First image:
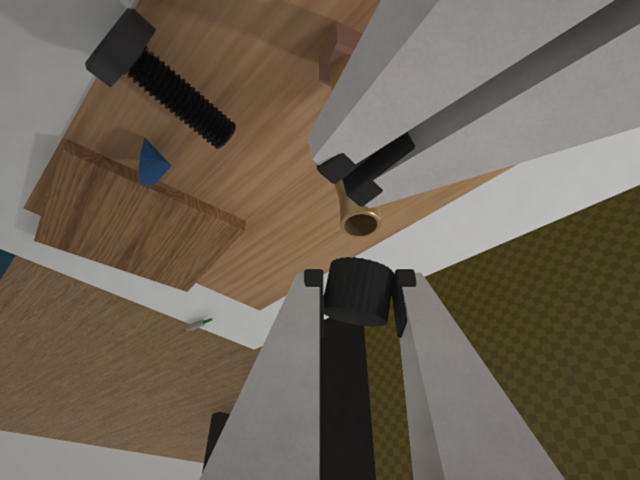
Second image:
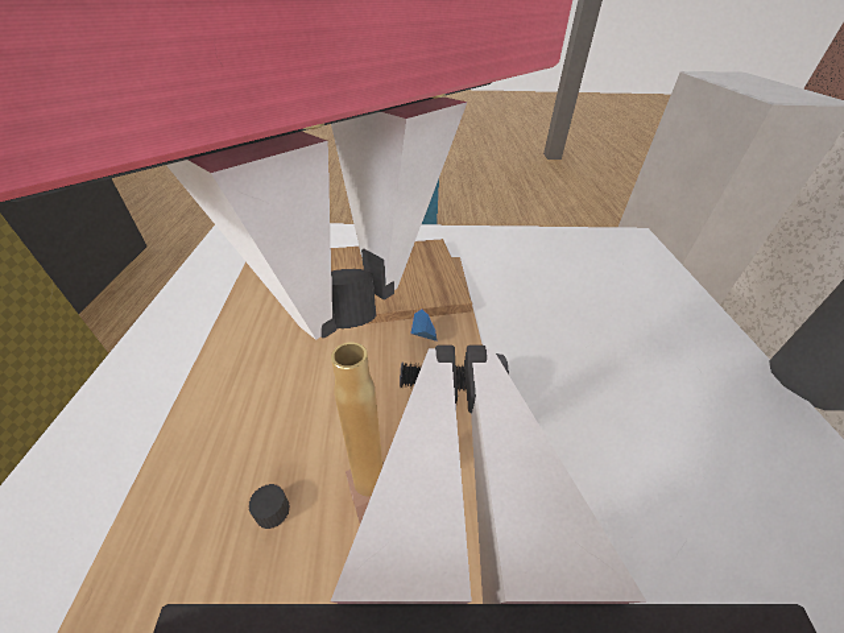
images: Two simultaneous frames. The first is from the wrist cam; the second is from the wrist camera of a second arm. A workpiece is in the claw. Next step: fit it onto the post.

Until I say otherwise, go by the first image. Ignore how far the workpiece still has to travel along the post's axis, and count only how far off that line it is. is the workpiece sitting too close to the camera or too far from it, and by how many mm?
too close to the camera, 1.6 mm

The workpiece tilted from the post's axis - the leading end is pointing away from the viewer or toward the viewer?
Toward

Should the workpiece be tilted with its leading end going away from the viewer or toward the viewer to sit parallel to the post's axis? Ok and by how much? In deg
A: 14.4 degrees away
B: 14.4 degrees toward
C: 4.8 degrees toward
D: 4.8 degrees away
A

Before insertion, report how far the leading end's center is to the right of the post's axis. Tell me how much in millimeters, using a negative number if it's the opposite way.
-0.8

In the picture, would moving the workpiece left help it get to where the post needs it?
No

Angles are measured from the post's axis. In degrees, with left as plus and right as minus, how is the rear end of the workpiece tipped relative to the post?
+13.9°

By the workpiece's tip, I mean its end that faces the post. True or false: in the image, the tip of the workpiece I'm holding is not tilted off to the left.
True
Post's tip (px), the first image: (360, 225)
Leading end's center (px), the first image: (361, 269)
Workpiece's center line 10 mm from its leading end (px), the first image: (356, 301)
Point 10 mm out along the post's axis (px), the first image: (362, 248)
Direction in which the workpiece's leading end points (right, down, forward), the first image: [0.20, -0.90, 0.38]
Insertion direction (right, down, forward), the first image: [0.00, -0.77, 0.63]
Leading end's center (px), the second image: (348, 317)
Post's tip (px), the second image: (349, 354)
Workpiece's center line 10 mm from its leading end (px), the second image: (344, 289)
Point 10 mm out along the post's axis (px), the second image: (346, 335)
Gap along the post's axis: 19.1 mm
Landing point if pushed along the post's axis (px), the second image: (353, 355)
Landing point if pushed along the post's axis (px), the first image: (358, 222)

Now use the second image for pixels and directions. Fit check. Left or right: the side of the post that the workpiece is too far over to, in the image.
Right

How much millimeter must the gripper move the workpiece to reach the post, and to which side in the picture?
1.6 mm to the left

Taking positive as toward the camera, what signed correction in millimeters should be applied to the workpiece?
-0.6 mm
